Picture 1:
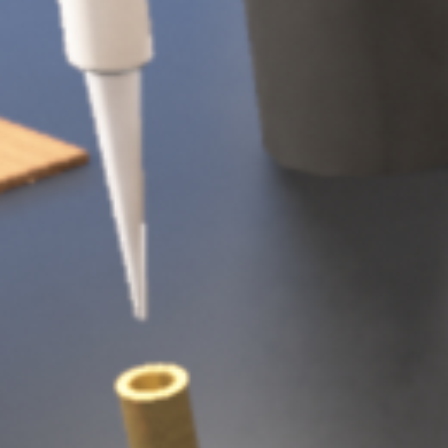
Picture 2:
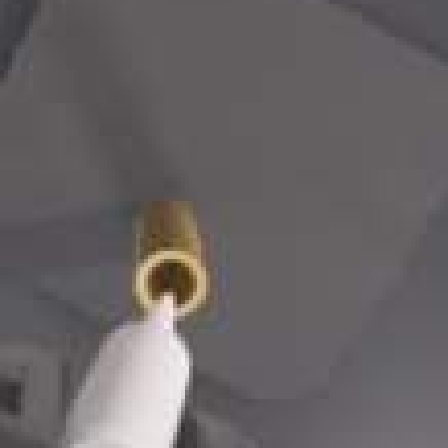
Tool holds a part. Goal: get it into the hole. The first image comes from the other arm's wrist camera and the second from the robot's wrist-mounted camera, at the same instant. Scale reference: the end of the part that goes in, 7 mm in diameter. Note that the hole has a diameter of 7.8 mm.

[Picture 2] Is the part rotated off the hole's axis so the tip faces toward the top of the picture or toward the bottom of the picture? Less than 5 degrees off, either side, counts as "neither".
neither

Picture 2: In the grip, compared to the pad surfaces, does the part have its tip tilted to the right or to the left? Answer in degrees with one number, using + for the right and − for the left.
6

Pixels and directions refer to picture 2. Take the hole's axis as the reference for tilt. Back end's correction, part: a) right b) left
a

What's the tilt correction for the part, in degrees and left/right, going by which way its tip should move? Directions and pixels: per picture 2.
6° left

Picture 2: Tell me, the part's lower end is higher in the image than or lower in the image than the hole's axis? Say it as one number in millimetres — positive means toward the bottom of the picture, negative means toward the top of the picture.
-0.8
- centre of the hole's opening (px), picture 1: [151, 381]
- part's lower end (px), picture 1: [142, 316]
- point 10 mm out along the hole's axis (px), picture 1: [139, 319]
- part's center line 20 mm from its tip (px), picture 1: [126, 183]
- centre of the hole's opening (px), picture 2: [171, 284]
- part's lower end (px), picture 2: [166, 297]
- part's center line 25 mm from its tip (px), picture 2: [151, 340]
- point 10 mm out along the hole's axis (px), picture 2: [172, 301]
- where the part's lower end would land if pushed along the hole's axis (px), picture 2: [165, 279]
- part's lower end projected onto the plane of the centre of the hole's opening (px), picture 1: [155, 384]
